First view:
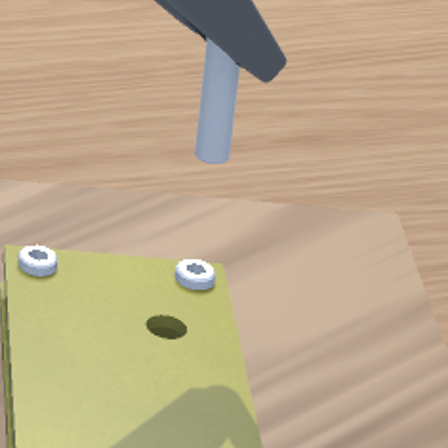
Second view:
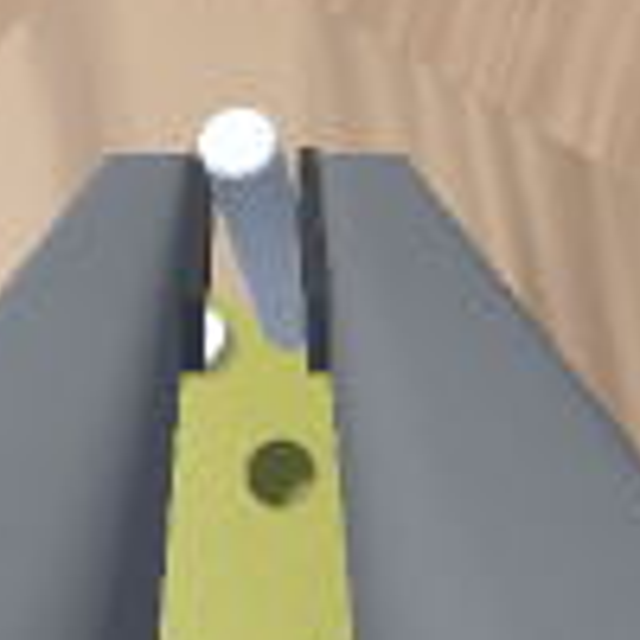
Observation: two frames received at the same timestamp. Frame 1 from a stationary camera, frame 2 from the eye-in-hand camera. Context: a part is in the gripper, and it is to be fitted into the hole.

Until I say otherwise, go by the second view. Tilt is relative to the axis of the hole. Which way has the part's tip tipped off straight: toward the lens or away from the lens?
Toward the lens, by 3°.

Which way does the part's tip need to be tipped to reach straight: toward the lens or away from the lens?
Away from the lens, by 3°.

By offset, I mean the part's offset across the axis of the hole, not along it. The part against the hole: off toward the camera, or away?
away

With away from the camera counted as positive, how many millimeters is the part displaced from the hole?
1.1 mm

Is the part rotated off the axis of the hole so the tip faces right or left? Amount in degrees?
4° right
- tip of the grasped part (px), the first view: (211, 157)
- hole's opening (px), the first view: (166, 327)
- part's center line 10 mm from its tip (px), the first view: (218, 99)
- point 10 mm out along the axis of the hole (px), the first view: (173, 275)
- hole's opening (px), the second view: (280, 473)
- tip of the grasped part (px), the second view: (294, 321)
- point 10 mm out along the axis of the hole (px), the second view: (274, 439)
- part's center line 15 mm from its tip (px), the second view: (268, 236)
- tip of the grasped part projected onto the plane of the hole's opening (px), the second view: (312, 457)
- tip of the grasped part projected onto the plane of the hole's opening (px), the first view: (186, 334)

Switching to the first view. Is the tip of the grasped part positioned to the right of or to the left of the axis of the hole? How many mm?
3.3 mm right

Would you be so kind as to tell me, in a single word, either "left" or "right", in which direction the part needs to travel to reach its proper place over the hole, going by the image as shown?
left
